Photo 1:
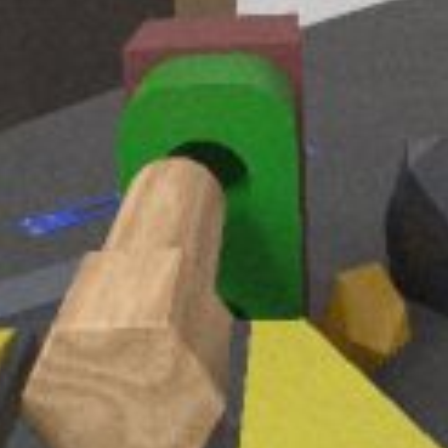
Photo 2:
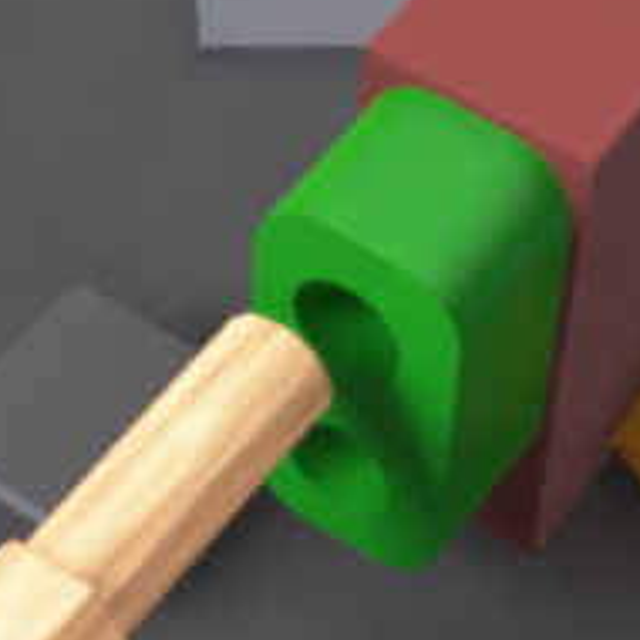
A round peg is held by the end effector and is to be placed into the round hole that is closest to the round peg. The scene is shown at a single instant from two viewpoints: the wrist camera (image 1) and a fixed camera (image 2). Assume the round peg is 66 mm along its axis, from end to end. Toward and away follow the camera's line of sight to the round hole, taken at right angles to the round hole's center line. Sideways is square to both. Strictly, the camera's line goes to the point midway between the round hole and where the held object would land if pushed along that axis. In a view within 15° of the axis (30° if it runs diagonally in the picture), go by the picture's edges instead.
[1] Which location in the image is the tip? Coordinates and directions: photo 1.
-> (175, 205)
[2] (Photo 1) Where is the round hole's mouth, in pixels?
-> (203, 185)
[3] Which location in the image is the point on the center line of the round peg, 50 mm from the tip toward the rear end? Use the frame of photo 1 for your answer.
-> (138, 343)
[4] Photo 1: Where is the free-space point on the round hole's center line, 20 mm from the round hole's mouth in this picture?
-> (194, 226)
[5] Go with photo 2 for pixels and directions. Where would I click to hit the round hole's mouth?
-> (346, 330)
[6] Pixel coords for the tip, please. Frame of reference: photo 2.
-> (277, 365)
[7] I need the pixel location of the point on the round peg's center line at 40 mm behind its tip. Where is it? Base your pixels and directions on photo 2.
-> (83, 582)
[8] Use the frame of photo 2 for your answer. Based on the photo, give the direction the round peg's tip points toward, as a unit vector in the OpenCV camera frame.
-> [0.55, -0.61, 0.57]
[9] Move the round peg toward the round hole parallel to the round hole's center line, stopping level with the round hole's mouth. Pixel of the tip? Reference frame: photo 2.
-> (321, 316)
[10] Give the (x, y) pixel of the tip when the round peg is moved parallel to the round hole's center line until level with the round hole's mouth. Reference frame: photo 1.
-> (180, 186)
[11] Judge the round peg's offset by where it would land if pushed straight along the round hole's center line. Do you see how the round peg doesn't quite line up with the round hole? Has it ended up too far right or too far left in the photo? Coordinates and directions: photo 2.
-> It's ended up too far left.
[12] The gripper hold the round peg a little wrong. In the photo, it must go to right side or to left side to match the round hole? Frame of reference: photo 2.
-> Right side
